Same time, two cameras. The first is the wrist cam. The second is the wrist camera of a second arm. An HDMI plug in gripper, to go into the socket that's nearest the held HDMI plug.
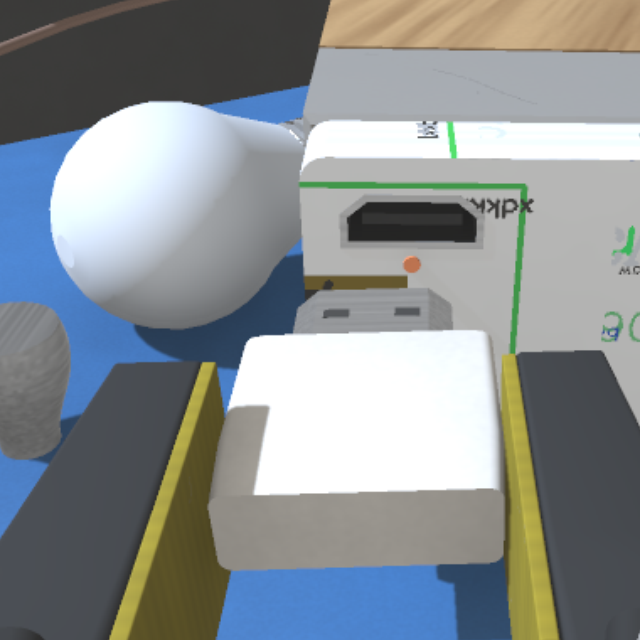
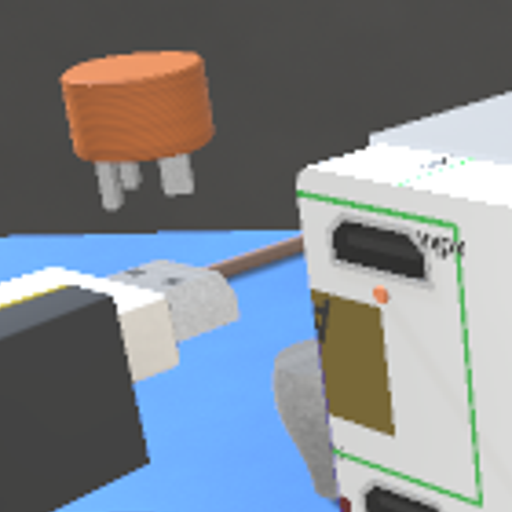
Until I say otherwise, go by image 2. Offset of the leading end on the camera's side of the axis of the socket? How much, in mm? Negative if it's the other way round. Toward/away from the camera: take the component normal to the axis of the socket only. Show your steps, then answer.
Image 2: leading end at [194, 286], socket at [377, 248]
Image 1: leading end at [375, 308], socket at [412, 222]
Let g be the gap along the axis, d the offset away from image 2's camera, and s the offset downward in image 2
s ≈ -2.8 mm
In image 2 it looks 18.1 mm out along the axis: 0.78 g + 0.63 d + 0.01 s = 18.1
In image 1 it looks -3.6 mm across the axis (right is positive): -0.94 d + 0.35 s = -3.6
Solving: g = 21.0 mm, d = 2.8 mm
Answer: -2.8
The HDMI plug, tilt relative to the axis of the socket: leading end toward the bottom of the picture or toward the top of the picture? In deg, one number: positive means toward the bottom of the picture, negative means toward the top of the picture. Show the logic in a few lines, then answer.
Leading end at [194, 286]
10 mm back along its center line: [107, 317]
If it were straight, that would be at [108, 317]
The difference has a component of 0.4 px toward the top of the picture
At about 10.71 px/mm, that's 0.4 / 10.71 = 0.0 mm
Its rear end leans asin(0.0 / 10) = 0° that way
Answer: 0
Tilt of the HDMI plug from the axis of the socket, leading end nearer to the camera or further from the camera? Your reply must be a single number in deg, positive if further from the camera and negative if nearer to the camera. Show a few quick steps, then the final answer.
Leading end at [194, 286]
10 mm back along its center line: [107, 317]
If it were straight, that would be at [108, 317]
The difference has a component of 0.8 px further from the camera
At about 5.26 px/mm, that's 0.8 / 5.26 = 0.2 mm
Its rear end leans asin(0.2 / 10) = 1° that way, so its leading end points nearer to the camera
Answer: -1
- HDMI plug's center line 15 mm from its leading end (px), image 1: [367, 409]
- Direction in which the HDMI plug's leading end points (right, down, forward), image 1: [-0.02, -0.50, 0.86]
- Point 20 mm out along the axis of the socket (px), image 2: [229, 304]
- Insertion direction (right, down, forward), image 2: [0.65, -0.34, 0.68]
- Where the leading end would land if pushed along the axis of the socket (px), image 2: [352, 229]
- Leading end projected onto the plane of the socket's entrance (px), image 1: [379, 209]
